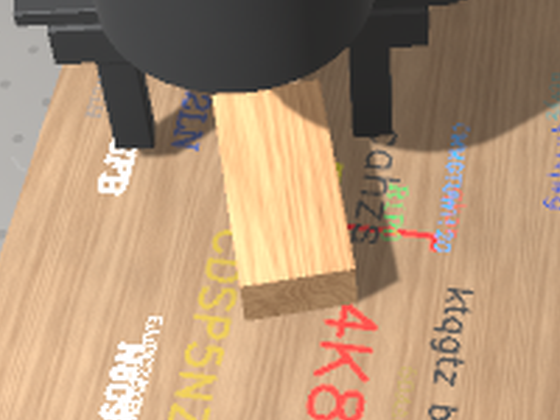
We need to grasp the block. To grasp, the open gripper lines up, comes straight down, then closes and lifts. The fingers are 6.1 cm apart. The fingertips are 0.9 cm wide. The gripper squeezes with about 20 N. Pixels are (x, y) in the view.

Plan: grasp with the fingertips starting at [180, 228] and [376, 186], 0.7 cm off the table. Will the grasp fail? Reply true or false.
false
